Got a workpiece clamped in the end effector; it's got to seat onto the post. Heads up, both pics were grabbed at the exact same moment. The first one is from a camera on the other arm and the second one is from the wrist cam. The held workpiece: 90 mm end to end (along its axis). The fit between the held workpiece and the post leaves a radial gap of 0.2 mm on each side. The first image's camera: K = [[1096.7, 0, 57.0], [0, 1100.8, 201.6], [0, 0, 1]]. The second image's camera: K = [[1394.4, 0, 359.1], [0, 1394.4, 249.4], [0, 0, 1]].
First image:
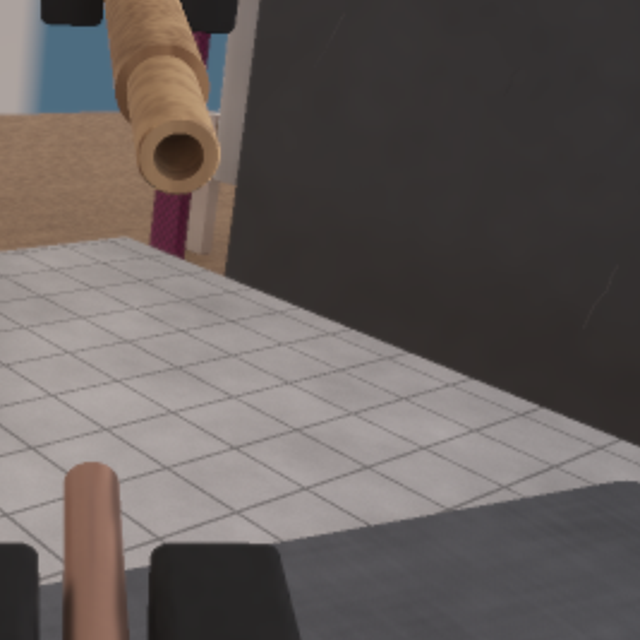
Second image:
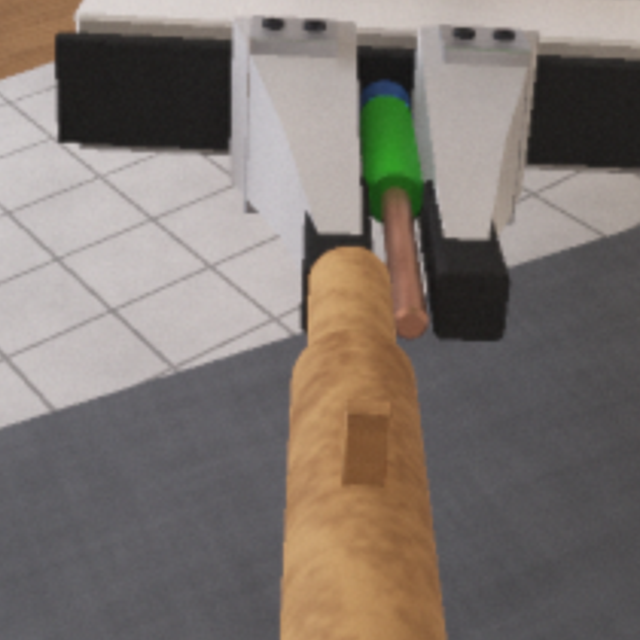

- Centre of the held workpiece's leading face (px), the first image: (178, 156)
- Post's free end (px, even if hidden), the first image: (91, 479)
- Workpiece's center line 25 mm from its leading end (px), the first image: (161, 85)
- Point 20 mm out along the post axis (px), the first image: (87, 362)
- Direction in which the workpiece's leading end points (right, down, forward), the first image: [-0.01, 0.41, -0.91]
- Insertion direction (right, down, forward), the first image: [-0.01, 0.41, -0.91]
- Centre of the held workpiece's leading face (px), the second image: (349, 282)
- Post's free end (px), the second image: (410, 325)
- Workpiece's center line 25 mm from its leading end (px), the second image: (353, 393)
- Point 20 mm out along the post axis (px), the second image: (419, 398)
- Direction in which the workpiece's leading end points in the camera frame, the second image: [-0.02, -0.41, 0.91]
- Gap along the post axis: 29.6 mm
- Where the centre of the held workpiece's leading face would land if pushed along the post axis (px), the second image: (346, 186)
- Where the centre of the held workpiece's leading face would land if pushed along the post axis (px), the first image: (210, 286)
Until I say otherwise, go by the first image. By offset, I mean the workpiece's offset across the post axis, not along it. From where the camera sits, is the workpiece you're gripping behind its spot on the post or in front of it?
In front
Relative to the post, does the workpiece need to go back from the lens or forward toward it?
Back from the lens, 18.9 mm.
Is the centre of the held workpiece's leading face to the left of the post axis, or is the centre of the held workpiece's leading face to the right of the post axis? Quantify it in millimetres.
Right, 12.5 mm
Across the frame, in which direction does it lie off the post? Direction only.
right
